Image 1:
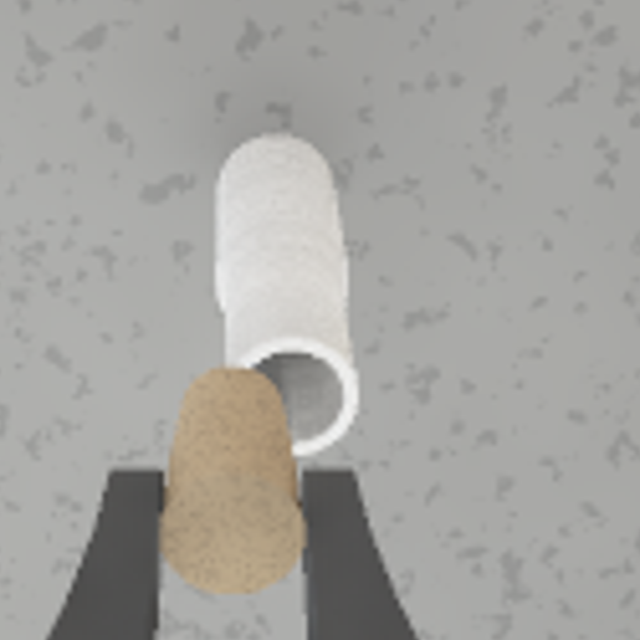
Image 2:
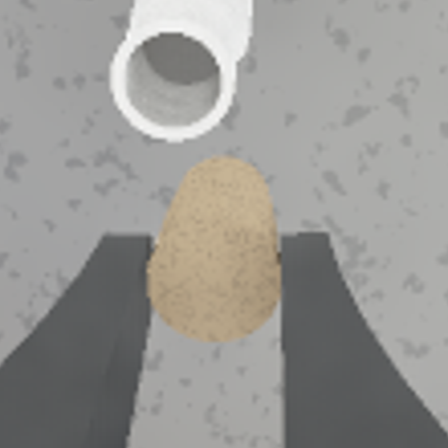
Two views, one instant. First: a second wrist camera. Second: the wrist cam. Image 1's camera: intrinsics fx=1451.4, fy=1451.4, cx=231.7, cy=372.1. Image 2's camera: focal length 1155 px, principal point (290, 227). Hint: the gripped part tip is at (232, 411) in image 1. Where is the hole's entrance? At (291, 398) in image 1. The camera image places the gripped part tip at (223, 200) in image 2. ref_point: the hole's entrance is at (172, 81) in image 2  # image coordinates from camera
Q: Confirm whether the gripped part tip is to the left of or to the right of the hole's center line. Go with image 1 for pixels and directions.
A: left
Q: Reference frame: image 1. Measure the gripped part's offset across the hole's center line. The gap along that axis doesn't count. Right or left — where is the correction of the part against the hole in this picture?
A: Right
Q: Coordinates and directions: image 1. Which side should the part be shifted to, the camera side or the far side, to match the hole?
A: The far side, 12.6 mm.
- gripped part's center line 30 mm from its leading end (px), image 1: (232, 530)
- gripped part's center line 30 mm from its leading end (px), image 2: (215, 278)
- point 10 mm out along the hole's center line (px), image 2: (168, 96)
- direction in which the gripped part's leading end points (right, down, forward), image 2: [-0.02, -0.36, 0.93]
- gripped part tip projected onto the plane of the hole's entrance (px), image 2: (229, 148)
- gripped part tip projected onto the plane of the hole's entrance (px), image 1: (232, 329)
